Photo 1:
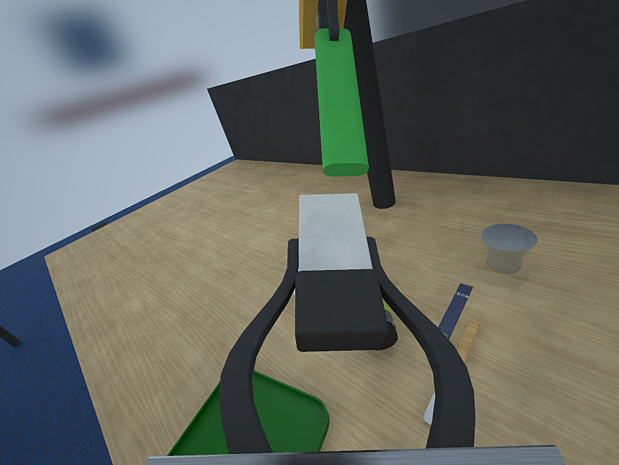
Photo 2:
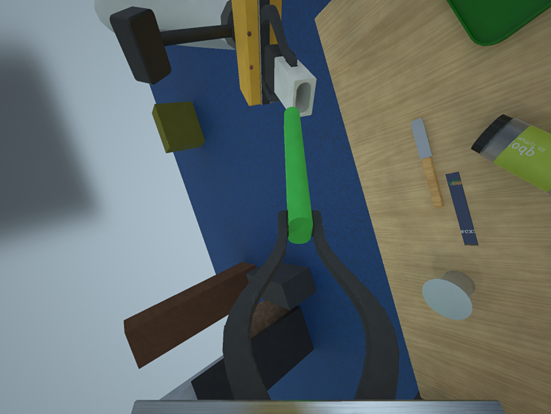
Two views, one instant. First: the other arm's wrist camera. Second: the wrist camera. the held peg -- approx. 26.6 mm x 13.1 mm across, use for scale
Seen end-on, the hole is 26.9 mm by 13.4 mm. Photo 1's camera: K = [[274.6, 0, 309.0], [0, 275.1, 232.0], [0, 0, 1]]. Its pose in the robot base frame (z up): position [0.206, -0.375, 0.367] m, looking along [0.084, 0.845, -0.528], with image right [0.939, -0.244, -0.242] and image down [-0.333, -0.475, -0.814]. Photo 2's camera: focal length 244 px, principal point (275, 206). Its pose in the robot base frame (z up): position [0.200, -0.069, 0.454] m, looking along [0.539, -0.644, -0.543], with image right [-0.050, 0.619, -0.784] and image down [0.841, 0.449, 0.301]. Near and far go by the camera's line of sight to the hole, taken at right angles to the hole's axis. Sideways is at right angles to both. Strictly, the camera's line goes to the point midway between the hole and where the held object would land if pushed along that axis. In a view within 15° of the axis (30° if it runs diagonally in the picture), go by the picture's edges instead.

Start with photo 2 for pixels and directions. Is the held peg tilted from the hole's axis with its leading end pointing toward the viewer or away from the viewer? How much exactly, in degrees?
12 degrees away
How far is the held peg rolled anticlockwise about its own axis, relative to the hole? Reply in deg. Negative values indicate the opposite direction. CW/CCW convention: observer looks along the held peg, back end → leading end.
2
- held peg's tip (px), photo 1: (345, 170)
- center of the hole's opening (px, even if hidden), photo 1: (327, 206)
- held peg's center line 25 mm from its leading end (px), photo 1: (342, 135)
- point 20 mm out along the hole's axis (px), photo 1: (325, 184)
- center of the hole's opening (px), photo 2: (303, 99)
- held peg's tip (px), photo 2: (291, 121)
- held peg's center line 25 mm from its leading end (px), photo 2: (292, 138)
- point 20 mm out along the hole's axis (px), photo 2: (313, 110)
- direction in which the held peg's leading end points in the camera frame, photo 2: [0.00, -0.77, 0.64]
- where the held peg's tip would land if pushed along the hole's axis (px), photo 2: (286, 113)
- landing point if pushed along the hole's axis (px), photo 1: (348, 185)
